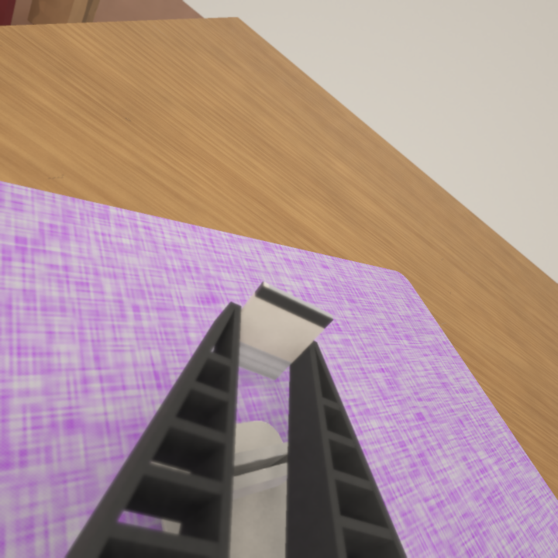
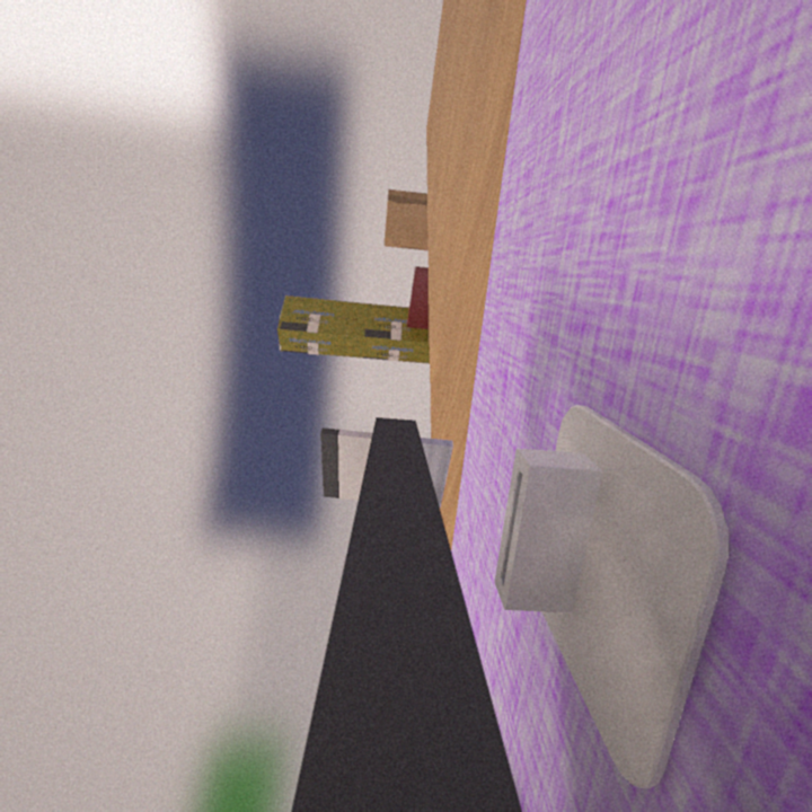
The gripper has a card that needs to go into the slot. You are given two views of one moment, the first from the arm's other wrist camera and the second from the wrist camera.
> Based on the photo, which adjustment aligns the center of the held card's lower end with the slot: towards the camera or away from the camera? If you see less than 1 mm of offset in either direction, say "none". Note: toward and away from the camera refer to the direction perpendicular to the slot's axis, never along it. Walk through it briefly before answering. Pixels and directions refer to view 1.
View 1: leading end at (243, 366), slot at (261, 464)
View 2: leading end at (446, 476), slot at (510, 529)
Let g be the gap along the axis, d the offset away from view 1's camera, and s the offset downward in view 1
s ≈ -26.3 mm
In view 1 it looks 10.6 mm out along the axis: 0.64 g + 0.76 d + 0.12 s = 10.6
In view 2 it looks 16.2 mm out along the axis: 0.96 g - 0.02 d - 0.29 s = 16.2
Solving: g = 9.1 mm, d = 10.4 mm
Answer: towards

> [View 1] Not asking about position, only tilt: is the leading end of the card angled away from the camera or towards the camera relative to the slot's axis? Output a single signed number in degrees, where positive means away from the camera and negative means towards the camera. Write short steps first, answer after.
If it were straight, the card would be seen about 46° from end-on
It's seen about 48° from end-on
Its rear end leans 48 - 46 = 2° away from the camera, so its leading end points towards the camera
Answer: -2

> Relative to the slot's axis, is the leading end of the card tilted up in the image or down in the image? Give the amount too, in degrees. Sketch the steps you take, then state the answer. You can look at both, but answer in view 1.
Leading end at (243, 366)
30 mm back along its center line: (295, 305)
If it were straight, that would be at (298, 311)
The difference has a component of 6.3 px up in the image
At about 3.52 px/mm, that's 6.3 / 3.52 = 1.8 mm
Its rear end leans asin(1.8 / 30) = 3° that way, so its leading end points down in the image
Answer: 3° down

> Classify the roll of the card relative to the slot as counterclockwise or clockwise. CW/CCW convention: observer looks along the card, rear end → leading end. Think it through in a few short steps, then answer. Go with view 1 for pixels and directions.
Across its leading end, its midline runs from (209, 353) to (274, 378)
Matched to the slot, that would run from (211, 367) to (271, 364)
So it's rolled about 26° clockwise
Answer: clockwise
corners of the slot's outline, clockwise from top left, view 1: (225, 468), (289, 452), (292, 461), (228, 477)
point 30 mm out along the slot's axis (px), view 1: (323, 420)
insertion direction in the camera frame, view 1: [-0.57, 0.62, 0.54]
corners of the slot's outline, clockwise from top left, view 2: (518, 469), (522, 475), (503, 585), (500, 578)
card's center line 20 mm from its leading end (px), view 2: (369, 468)
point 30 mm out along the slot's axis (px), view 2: (361, 519)
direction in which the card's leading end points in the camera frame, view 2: [1.00, 0.10, 0.01]
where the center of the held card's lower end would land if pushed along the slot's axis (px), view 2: (481, 478)
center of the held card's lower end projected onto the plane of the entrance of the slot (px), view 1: (228, 380)

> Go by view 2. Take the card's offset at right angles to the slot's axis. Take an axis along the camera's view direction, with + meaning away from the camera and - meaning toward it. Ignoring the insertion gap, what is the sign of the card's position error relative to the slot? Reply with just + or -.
+

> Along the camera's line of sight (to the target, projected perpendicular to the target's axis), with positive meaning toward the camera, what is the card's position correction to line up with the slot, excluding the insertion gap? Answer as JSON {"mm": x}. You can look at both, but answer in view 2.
{"mm": 26.2}
